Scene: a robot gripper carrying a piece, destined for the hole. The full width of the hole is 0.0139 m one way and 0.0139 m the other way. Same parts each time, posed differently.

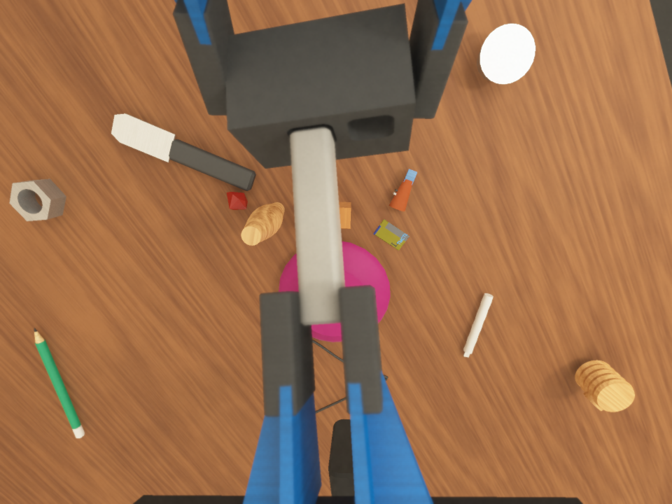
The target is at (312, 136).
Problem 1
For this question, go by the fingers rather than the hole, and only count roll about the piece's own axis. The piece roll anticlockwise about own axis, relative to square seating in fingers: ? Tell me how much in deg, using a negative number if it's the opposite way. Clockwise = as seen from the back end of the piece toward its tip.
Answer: 0
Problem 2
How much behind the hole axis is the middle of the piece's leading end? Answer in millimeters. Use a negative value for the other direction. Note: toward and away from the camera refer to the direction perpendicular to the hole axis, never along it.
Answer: 0.0
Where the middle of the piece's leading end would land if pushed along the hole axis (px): (312, 136)

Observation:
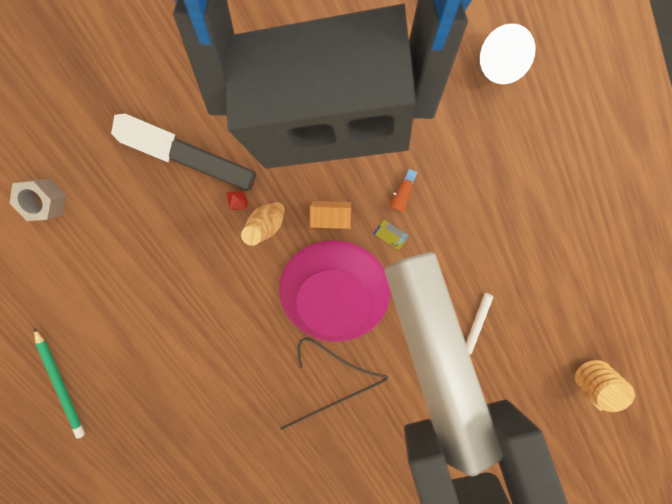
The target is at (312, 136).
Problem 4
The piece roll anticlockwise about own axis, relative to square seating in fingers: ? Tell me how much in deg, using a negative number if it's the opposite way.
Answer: -29
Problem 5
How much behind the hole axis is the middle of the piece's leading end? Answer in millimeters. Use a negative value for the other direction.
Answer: -0.1
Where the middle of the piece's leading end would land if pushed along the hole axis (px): (395, 127)

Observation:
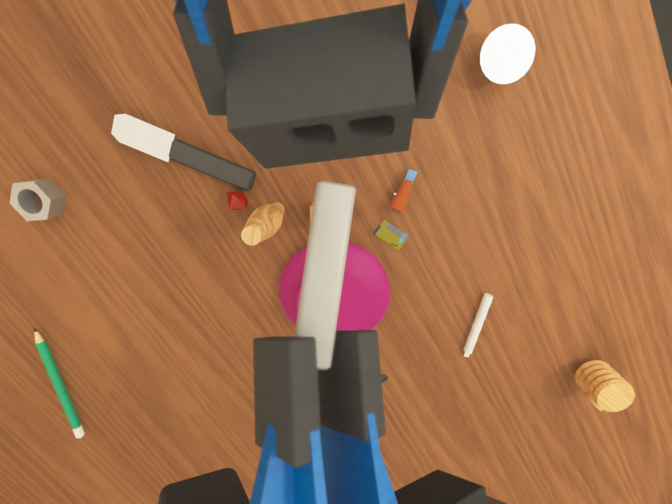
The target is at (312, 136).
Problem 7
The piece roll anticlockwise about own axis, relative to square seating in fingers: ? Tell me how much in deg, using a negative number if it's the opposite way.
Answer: +32
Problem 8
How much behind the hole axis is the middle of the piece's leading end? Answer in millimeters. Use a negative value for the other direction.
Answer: +5.1
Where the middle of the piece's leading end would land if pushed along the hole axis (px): (332, 142)
